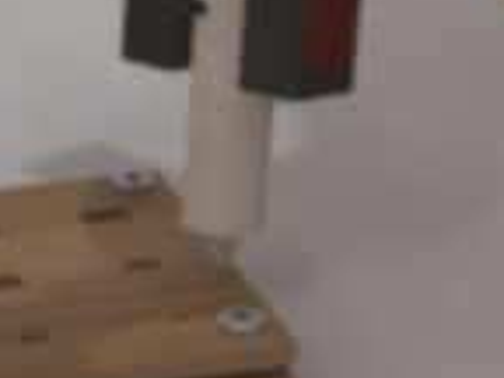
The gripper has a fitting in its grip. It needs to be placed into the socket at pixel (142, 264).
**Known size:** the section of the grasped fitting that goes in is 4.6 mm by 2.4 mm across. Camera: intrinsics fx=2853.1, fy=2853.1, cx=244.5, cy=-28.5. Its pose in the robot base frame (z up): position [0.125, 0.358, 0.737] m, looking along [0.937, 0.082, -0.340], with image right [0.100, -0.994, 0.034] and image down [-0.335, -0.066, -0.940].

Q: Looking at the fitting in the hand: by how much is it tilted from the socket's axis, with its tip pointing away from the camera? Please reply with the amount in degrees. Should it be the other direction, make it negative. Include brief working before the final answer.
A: Tip at (220, 263)
30 mm back along its center line: (235, 45)
If it were straight, that would be at (227, 56)
The difference has a component of 15.3 px away from the camera
At about 2.77 px/mm, that's 15.3 / 2.77 = 5.5 mm
Its upper end leans asin(5.5 / 30) = 11° that way, so its tip points towards the camera
Answer: -11
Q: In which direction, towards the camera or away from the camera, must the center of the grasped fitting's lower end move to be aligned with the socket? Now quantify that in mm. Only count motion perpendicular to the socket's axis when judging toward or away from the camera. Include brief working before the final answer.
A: Tip at (220, 263), socket at (142, 264)
Gap along the axis ≈ 0.3 mm
Pushed straight in, it lands at (220, 265)
Its miss has a component of 1.1 px away from the camera
Scale that way ≈ 3.24 px/mm
Offset = 1.1 / 3.24 = 0.3 mm
Answer: towards, 0.3 mm
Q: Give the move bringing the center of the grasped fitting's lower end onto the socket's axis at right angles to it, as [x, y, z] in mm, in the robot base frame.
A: [-1.5, 10.4, 0.0]
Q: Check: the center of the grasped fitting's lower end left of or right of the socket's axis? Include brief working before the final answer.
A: Tip at (220, 263), socket at (142, 264)
Gap along the axis ≈ 0.3 mm
Pushed straight in, it lands at (220, 265)
Its miss has a component of 77.8 px right
Scale that way ≈ 7.42 px/mm
Offset = 77.8 / 7.42 = 10.5 mm
Answer: right
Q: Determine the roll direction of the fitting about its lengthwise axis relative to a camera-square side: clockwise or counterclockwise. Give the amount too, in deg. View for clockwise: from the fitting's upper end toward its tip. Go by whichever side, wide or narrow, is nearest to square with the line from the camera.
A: Hard to tell from this view: probably between 11° clockwise and 37° counterclockwise. A closer look or another angle would help.
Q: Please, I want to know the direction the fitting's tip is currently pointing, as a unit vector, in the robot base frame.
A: [-0.19, 0.02, -0.98]
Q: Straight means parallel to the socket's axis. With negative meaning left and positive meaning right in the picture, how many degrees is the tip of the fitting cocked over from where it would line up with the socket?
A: -2°
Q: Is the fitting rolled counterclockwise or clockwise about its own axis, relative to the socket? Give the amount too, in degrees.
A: Can't tell exactly from this view: probably between 4° clockwise and 44° counterclockwise. I'd look again from closer, or from another side.
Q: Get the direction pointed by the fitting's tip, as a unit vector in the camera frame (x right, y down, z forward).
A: [-0.07, 0.98, 0.16]
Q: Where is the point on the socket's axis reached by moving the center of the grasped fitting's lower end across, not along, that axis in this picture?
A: (142, 262)
